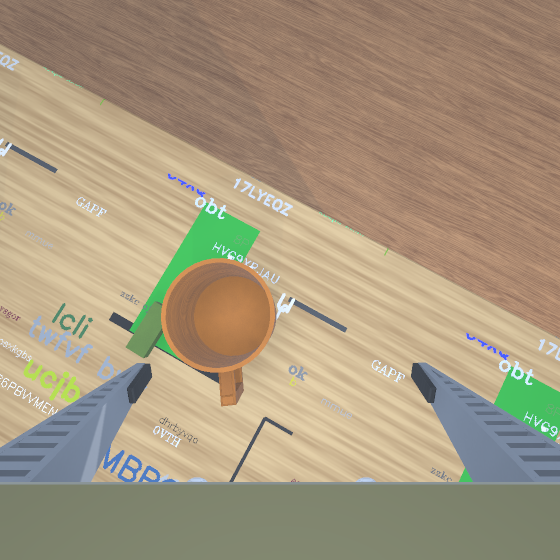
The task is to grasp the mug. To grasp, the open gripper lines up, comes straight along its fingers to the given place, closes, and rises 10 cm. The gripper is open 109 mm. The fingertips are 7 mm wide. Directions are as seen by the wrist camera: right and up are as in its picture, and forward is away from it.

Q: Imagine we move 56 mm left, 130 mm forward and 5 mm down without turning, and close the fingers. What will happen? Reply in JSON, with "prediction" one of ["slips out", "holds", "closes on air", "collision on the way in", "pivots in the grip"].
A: {"prediction": "holds"}

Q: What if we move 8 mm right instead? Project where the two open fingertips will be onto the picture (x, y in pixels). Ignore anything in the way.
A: (171, 369) and (430, 369)

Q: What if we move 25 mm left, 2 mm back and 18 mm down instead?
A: (88, 413) and (351, 413)
